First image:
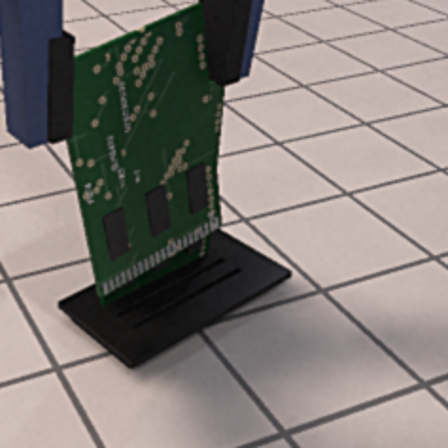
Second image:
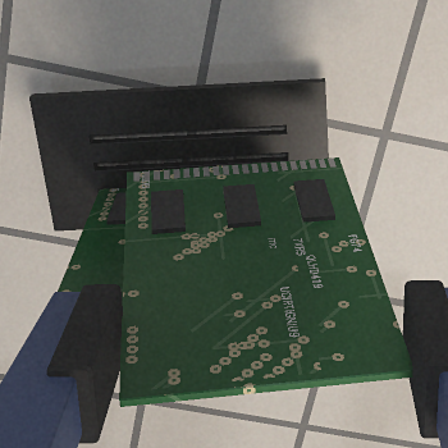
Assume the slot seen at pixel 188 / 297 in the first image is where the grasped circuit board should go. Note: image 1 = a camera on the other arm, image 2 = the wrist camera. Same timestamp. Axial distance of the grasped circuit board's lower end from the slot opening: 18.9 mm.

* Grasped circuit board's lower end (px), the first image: [162, 259]
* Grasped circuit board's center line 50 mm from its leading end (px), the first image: [138, 94]
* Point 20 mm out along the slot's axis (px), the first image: [192, 241]
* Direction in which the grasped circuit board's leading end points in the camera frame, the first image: [0.18, 0.82, 0.54]
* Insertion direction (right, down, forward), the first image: [0.02, 0.83, 0.56]
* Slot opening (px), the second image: [188, 134]
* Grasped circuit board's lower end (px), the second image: [234, 167]
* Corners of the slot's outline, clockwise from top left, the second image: [89, 136], [285, 125], [286, 133], [91, 143]
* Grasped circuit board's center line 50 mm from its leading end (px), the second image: [259, 321]
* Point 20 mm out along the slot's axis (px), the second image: [178, 172]
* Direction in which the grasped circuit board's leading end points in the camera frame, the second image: [-0.15, -0.51, 0.85]
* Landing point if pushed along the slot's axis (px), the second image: [239, 132]
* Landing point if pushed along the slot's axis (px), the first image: [159, 312]
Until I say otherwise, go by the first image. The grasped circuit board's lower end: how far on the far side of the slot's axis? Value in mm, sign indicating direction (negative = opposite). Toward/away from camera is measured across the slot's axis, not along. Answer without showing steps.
-8.2
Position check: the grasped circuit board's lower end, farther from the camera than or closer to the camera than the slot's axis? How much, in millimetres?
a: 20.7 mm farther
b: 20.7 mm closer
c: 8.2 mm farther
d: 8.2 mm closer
d
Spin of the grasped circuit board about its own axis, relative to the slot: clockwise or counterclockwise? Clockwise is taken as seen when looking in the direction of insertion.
Clockwise
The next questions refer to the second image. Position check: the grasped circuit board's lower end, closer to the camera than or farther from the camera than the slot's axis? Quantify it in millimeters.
Closer, 2.9 mm
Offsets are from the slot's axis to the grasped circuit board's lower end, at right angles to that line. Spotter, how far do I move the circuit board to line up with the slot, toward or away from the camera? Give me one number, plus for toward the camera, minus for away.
-2.9 mm
